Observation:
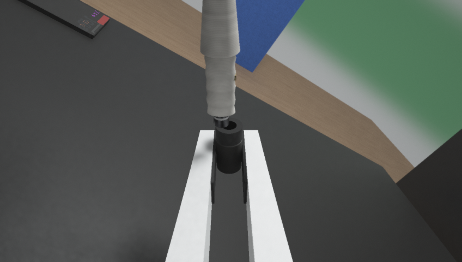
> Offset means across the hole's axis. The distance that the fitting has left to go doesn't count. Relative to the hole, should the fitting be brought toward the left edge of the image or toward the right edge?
It should be brought toward the right edge.

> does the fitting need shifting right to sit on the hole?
yes

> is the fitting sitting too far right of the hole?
no

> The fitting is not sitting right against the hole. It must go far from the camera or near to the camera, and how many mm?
Far from the camera, by 5.2 mm.

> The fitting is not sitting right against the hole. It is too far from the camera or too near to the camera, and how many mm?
Too near to the camera, by 5.2 mm.
